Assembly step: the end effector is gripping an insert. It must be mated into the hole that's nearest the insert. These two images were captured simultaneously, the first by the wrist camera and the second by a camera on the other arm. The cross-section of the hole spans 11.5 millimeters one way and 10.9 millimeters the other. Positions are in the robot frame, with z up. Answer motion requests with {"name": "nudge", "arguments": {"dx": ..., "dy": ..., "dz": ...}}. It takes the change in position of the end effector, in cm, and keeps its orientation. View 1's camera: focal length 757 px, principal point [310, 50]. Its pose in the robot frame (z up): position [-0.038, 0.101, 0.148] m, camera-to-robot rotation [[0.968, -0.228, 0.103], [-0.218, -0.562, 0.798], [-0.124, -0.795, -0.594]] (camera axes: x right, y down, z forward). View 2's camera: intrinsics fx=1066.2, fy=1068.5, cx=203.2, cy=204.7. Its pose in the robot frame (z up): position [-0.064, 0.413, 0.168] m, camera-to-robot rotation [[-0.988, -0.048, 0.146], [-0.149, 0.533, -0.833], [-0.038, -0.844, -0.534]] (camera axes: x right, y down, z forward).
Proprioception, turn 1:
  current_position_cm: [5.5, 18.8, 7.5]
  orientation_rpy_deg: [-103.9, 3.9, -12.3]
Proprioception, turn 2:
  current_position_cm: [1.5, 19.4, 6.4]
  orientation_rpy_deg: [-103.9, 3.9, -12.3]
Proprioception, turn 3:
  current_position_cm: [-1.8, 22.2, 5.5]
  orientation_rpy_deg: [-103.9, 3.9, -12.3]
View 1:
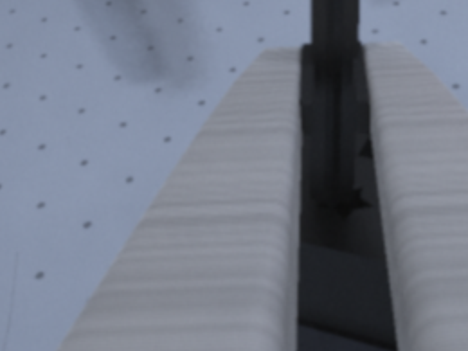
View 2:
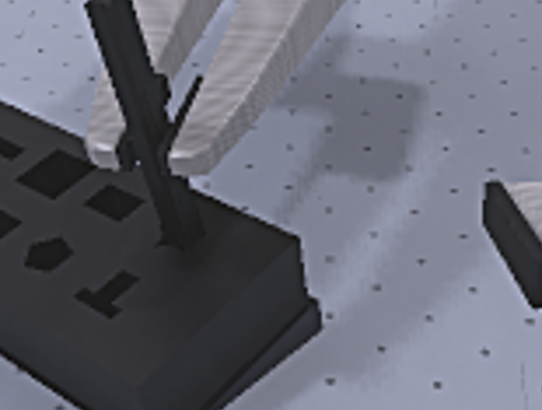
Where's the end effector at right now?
[-1.8, 22.2, 5.5]
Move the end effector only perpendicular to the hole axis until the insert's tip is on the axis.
{"name": "nudge", "arguments": {"dx": 0.2, "dy": -0.2, "dz": 0.0}}
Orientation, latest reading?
[-103.9, 3.9, -12.3]
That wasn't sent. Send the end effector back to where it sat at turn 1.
{"name": "nudge", "arguments": {"dx": 7.3, "dy": -3.4, "dz": 2.0}}
